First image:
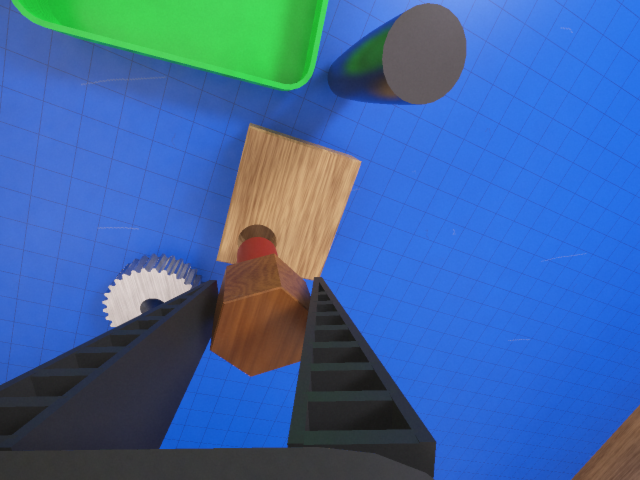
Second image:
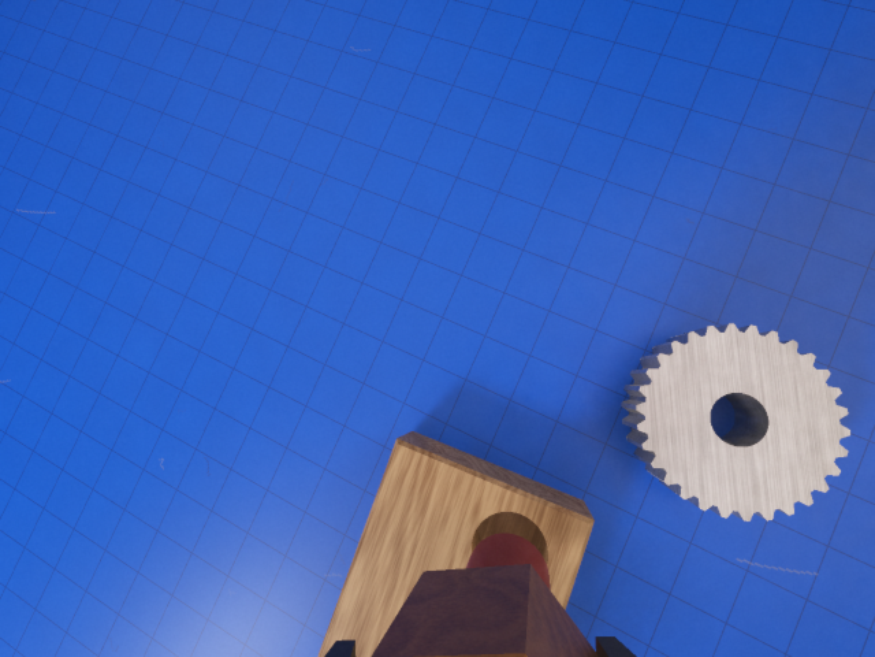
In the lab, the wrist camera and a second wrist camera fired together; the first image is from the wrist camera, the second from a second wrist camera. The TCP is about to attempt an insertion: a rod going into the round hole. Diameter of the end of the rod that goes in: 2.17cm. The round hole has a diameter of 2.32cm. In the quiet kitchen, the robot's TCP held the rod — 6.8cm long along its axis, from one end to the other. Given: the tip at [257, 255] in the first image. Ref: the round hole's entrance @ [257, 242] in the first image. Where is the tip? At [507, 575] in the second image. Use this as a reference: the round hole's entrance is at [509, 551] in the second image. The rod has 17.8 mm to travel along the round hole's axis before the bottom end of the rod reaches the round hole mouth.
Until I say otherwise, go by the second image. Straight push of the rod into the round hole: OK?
No. Tilt the rod's tail end 3° right, pivoting on its tip. Then slide it straight in.
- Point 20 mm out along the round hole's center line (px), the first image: [257, 257]
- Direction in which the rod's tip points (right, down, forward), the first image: [-0.22, -0.37, 0.90]
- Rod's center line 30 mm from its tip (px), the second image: [497, 638]
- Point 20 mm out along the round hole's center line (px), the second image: [507, 579]
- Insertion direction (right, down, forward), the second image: [0.17, 0.13, 0.98]
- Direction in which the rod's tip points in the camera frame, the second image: [0.22, 0.12, 0.97]
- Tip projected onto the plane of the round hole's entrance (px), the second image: [509, 551]
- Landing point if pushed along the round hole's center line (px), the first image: [257, 242]
